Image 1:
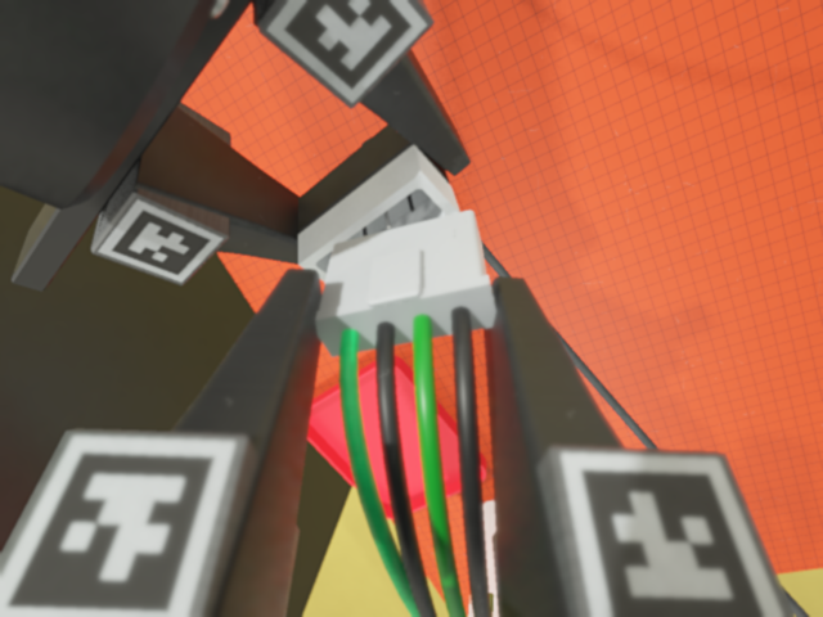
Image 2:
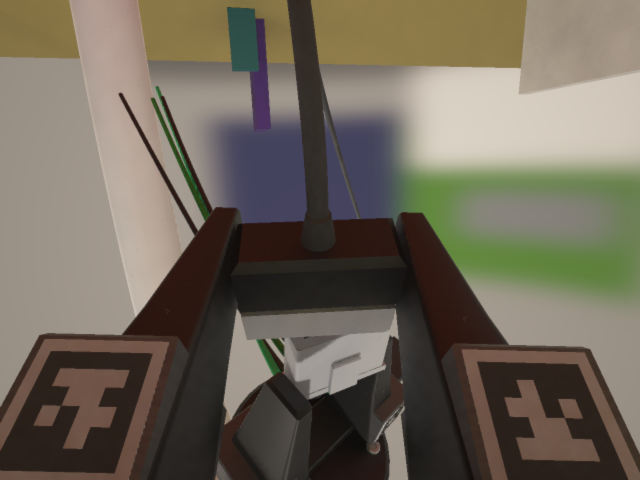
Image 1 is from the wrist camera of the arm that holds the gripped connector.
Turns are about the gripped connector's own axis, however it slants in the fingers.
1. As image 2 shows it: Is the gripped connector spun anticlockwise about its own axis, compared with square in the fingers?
No
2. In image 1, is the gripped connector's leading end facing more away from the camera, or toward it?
Away
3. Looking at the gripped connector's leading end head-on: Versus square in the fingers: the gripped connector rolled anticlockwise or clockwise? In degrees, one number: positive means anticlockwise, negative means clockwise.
-19
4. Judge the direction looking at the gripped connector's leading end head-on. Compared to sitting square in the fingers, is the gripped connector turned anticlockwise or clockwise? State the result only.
Clockwise
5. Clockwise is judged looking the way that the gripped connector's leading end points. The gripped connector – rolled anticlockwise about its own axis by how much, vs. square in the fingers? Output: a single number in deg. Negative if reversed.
19
